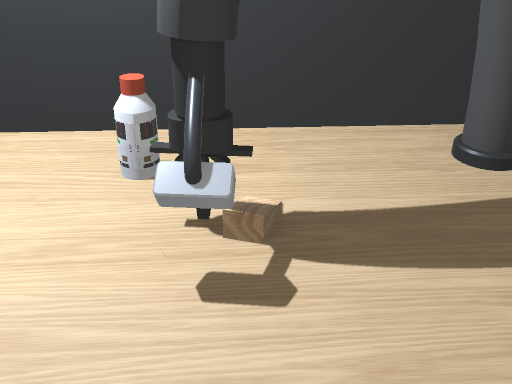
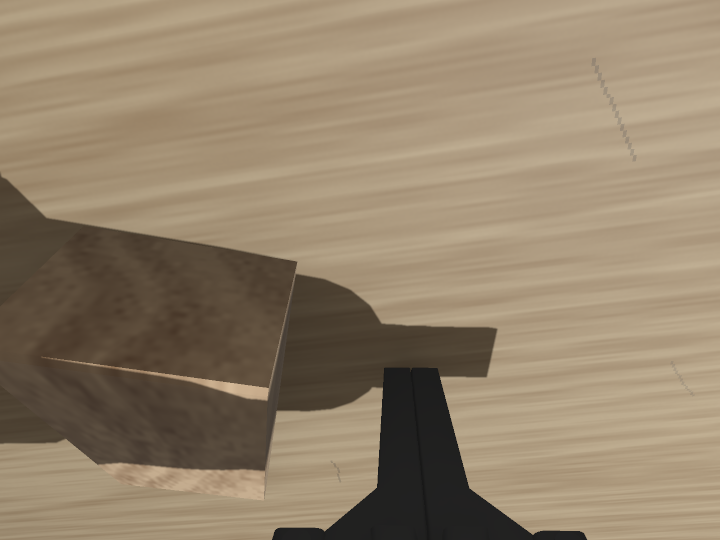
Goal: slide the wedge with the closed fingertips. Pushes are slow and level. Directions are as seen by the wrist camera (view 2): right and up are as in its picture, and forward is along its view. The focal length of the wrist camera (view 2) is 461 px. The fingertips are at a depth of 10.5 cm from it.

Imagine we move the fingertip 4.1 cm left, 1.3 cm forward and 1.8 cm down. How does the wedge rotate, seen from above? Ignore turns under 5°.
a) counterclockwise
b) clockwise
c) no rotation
b

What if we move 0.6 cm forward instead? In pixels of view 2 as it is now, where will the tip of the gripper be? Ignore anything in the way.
[408, 382]

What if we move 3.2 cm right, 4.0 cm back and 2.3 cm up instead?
[662, 301]
